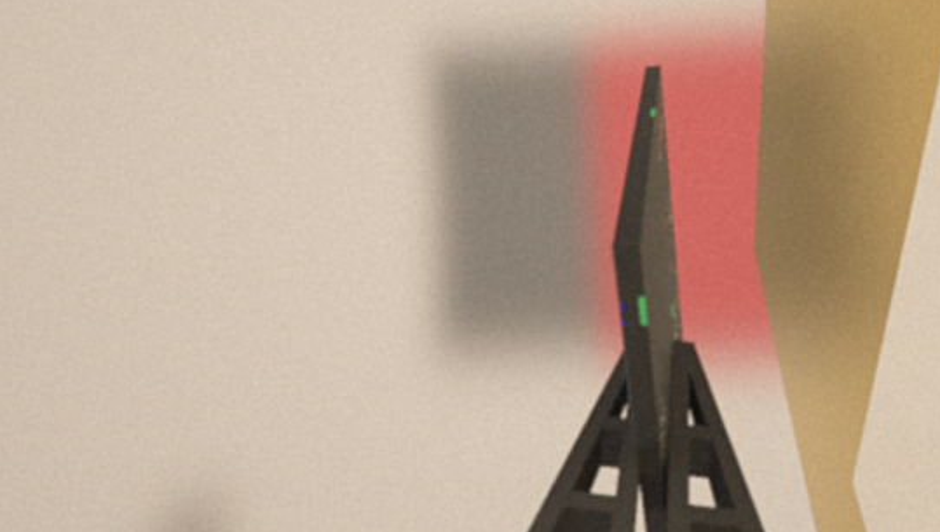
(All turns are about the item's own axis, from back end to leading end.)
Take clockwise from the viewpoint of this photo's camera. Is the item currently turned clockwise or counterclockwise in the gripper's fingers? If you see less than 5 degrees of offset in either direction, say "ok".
counterclockwise

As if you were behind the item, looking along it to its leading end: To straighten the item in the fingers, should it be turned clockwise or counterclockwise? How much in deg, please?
7 degrees clockwise

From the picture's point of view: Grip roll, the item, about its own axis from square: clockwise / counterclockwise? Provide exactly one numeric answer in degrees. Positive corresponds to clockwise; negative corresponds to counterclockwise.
-7

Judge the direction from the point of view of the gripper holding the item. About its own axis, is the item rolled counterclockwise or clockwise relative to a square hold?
counterclockwise
